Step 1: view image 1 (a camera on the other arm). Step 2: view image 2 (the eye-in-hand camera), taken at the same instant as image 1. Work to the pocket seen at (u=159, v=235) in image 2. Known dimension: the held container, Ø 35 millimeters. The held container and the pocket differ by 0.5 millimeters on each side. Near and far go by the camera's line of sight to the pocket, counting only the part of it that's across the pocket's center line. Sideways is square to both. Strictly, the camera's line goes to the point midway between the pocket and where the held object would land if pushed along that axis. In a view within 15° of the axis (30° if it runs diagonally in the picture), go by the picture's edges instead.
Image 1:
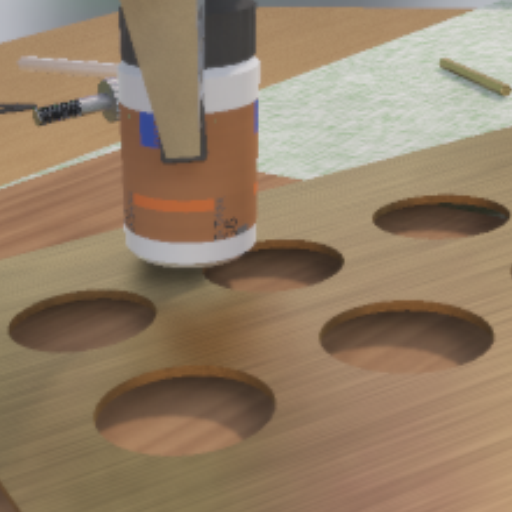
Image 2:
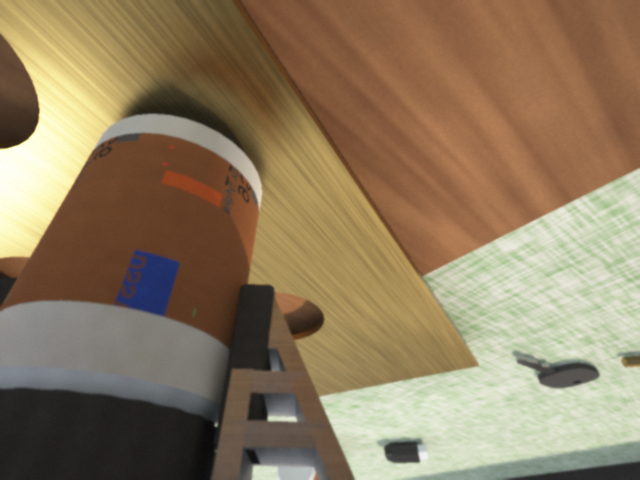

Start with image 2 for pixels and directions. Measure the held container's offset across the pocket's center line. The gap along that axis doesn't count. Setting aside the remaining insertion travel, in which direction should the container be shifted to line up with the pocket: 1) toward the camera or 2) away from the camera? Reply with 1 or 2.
2
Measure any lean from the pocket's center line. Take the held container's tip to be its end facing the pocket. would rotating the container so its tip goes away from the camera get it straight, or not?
yes
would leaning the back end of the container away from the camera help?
no
